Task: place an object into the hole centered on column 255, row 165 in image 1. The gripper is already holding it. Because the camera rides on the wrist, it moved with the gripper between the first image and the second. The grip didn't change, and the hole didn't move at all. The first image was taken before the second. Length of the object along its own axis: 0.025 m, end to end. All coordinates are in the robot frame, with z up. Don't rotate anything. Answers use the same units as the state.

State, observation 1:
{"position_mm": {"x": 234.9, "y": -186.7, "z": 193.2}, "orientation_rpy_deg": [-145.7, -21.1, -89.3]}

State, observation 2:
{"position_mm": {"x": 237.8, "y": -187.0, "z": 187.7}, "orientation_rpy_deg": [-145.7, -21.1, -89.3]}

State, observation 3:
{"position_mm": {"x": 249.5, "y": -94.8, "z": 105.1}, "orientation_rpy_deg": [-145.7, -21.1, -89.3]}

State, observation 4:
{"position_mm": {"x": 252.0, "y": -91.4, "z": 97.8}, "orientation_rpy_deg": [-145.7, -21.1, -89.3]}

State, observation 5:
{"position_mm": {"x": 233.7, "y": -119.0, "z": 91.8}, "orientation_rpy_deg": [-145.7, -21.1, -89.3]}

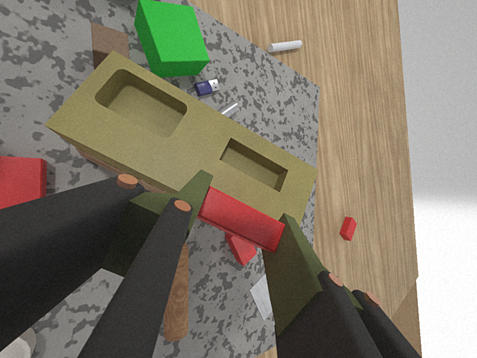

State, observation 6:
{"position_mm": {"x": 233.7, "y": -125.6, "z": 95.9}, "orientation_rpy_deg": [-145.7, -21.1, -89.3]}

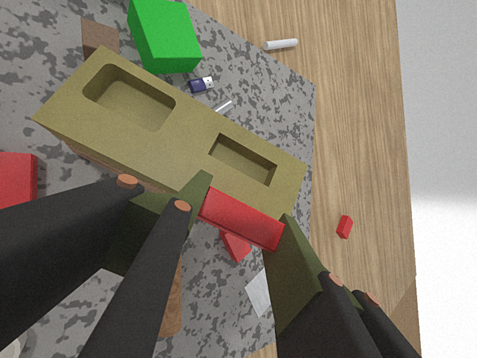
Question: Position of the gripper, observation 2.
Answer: {"x": 237.8, "y": -187.0, "z": 187.7}
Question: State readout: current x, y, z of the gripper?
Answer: {"x": 233.7, "y": -125.6, "z": 95.9}
